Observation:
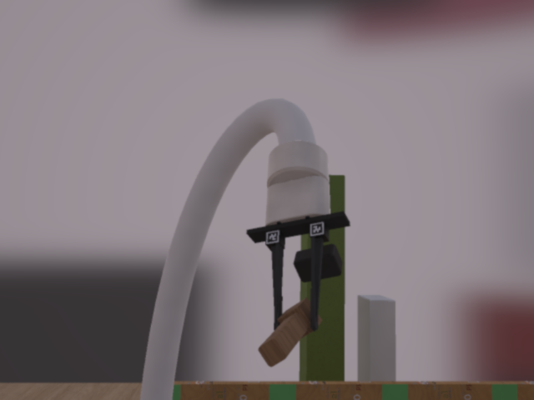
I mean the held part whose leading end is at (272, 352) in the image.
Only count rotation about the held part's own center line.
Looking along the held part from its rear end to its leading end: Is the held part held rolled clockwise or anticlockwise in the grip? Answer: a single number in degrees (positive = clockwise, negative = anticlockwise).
23
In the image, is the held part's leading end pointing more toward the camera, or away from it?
toward
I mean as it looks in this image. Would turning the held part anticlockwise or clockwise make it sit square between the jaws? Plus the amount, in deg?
clockwise, 23°
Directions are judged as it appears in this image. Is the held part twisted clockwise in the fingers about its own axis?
no
